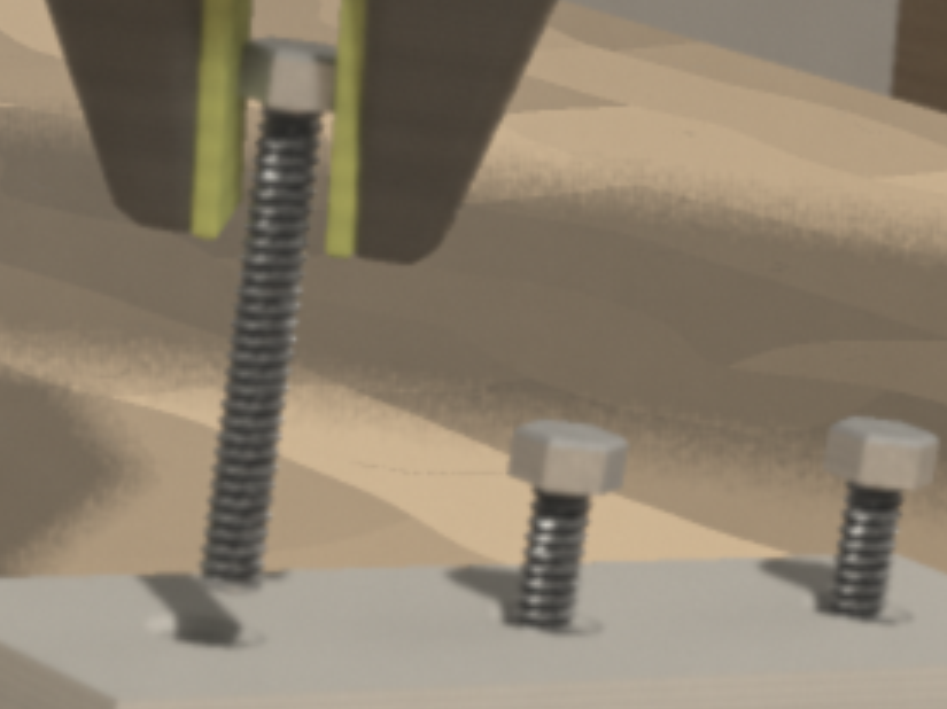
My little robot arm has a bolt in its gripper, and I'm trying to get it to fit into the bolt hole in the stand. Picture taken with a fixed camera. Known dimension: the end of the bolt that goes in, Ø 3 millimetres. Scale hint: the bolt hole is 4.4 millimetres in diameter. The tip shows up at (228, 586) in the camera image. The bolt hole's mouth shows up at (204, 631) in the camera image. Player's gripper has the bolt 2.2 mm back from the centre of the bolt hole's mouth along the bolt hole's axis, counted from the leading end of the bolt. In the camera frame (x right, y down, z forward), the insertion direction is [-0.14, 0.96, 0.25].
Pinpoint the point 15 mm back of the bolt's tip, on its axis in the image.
(273, 253)
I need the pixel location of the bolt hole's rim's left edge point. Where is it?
(154, 624)
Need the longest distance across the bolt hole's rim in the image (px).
100
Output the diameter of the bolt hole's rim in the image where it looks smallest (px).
23
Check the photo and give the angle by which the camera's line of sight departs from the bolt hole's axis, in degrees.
76
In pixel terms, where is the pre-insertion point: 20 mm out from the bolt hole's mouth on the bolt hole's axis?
(263, 187)
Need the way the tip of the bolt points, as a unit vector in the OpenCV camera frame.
[-0.14, 0.96, 0.25]
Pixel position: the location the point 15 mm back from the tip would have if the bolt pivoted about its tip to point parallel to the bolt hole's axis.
(273, 253)
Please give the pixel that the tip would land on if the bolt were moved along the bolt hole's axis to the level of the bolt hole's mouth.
(222, 634)
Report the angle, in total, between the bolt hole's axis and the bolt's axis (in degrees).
0
